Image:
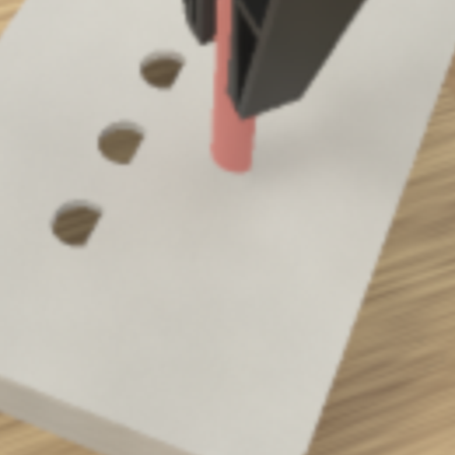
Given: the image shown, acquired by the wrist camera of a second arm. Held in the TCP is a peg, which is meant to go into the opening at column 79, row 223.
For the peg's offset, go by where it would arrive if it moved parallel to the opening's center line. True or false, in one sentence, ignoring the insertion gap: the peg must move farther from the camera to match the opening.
False, it must not move farther from the camera.

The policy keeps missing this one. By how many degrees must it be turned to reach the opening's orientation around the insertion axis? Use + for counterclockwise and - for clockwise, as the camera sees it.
-16°

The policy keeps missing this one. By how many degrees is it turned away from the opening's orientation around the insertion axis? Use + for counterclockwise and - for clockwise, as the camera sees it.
16°

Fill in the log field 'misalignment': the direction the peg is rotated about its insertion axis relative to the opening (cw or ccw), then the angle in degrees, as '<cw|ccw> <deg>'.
ccw 16

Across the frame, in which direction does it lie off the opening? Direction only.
right

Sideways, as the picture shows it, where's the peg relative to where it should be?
Too far right
